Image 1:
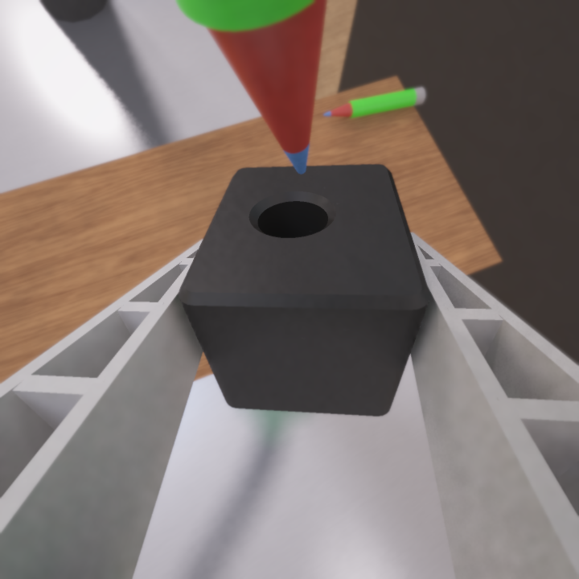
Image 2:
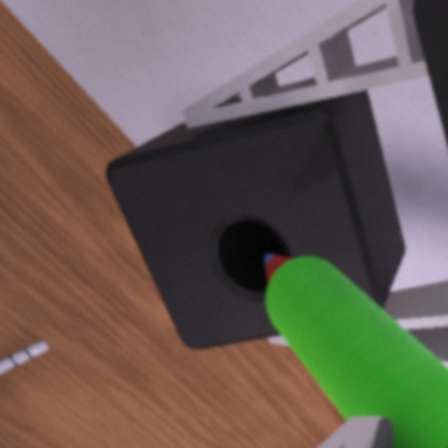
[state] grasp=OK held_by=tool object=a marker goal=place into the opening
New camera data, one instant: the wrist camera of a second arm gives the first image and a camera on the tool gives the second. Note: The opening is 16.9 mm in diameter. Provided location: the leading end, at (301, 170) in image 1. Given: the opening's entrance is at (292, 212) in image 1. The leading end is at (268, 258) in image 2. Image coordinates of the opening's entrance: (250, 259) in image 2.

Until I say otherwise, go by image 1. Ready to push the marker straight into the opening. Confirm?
No. Swing the marker's back end 7° right and 29° away from the camera, pivoting on its leading end. Move the marker 0.0023 m left and 0.0107 m away from the camera. Then slide it straight in.
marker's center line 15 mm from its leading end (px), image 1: (286, 99)
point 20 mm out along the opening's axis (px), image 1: (286, 120)
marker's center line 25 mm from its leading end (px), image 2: (301, 293)
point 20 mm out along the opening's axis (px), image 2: (223, 290)
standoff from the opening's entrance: 0.0148 m
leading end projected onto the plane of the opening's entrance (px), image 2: (286, 236)
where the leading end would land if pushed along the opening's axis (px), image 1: (304, 238)
